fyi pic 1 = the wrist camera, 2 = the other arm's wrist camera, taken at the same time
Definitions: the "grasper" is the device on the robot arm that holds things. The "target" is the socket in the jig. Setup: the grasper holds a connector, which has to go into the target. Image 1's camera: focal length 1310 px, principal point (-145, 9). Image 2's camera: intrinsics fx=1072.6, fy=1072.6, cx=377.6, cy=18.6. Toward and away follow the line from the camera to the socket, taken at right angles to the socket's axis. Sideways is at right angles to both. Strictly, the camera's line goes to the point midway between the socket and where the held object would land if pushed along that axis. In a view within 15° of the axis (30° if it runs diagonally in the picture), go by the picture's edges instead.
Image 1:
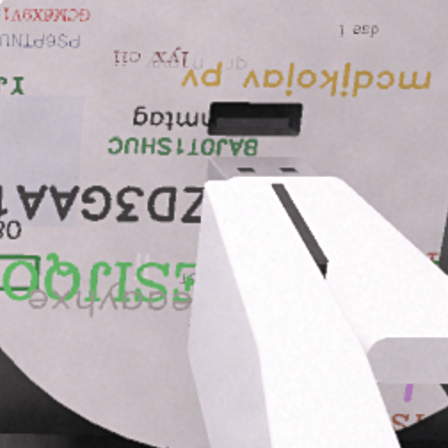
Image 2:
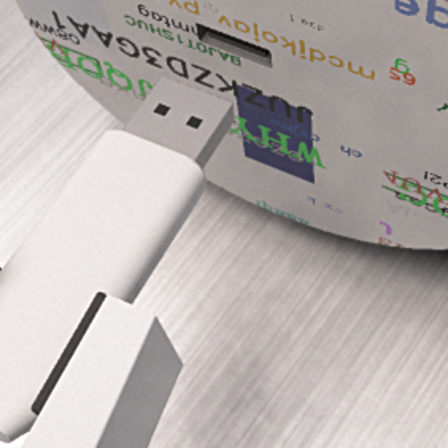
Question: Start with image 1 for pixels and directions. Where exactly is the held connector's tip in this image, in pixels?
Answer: (253, 173)
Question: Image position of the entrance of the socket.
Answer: (254, 119)
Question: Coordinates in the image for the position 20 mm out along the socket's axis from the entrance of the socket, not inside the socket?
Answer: (301, 186)
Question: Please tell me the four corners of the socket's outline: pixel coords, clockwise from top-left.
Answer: (210, 101), (303, 102), (299, 137), (206, 135)
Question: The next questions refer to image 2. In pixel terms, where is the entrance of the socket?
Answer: (234, 45)
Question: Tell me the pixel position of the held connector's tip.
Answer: (198, 97)
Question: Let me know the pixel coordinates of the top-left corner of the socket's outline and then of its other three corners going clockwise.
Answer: (195, 22), (270, 50), (272, 68), (198, 40)
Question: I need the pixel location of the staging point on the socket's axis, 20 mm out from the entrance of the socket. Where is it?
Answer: (167, 154)
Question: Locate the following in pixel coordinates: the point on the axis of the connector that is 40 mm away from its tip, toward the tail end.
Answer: (40, 325)
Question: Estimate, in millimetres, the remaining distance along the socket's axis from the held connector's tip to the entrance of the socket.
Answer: 8.1 mm
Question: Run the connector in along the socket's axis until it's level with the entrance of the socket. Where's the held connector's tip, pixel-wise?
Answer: (224, 55)
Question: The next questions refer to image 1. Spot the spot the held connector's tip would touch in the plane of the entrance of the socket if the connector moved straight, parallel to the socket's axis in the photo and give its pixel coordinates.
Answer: (236, 146)
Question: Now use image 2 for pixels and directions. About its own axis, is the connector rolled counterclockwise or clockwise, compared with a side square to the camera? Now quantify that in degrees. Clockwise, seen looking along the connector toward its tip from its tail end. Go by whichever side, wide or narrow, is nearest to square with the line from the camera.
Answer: Counterclockwise, 24°
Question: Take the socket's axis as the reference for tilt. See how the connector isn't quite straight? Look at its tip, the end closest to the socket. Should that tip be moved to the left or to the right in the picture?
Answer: Left
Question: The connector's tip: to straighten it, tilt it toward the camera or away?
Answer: Toward, by 7°.
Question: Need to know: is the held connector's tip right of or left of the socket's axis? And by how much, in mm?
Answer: Left, 0.5 mm
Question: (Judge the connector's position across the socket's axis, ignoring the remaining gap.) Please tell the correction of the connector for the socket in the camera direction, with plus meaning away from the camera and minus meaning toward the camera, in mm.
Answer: -4.5 mm
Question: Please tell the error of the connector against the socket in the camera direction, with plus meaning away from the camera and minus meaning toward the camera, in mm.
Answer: +4.5 mm
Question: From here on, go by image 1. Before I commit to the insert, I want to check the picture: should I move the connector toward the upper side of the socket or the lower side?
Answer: Move it toward the upper side in the picture.
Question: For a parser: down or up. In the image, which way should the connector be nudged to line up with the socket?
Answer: up
